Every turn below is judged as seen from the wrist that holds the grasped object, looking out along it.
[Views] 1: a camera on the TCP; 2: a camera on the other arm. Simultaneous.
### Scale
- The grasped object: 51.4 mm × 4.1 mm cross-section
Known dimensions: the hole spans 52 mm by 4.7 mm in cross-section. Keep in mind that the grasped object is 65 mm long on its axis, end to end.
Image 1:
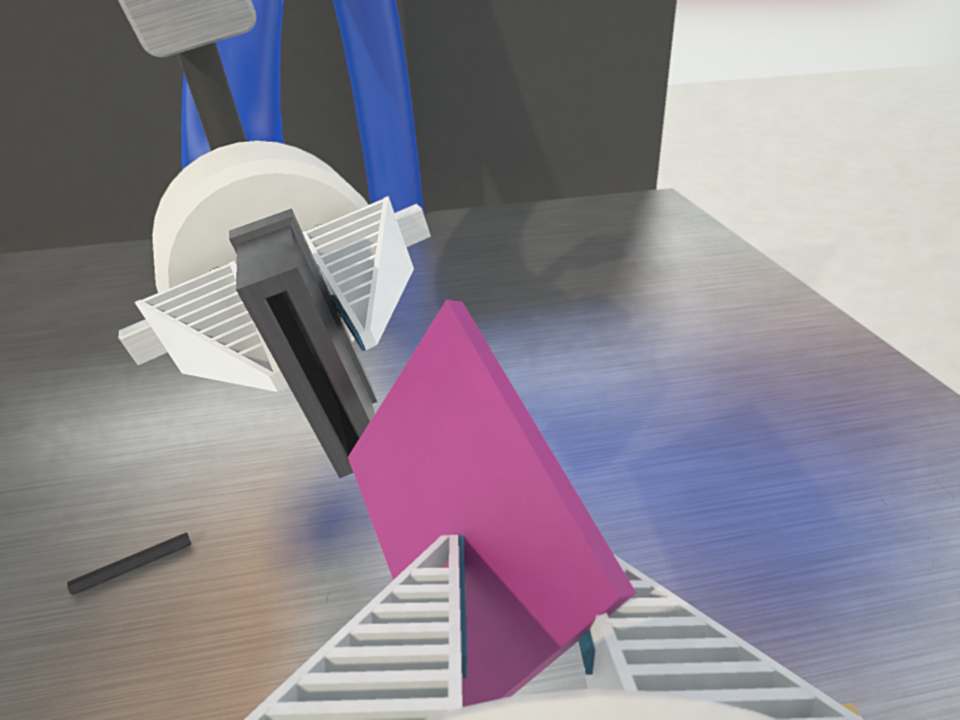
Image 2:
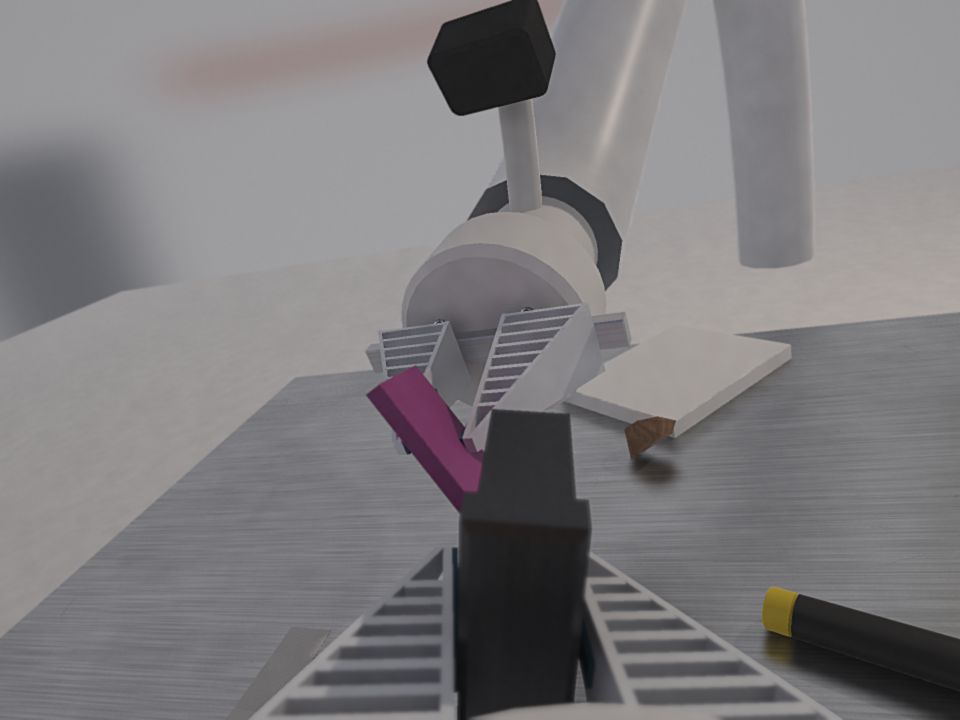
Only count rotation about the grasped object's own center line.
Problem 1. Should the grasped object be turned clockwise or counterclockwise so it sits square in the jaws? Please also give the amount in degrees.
counterclockwise, 31°
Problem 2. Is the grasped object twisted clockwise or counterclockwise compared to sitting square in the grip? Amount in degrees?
clockwise, 31°
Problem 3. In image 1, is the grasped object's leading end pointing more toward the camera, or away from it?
away
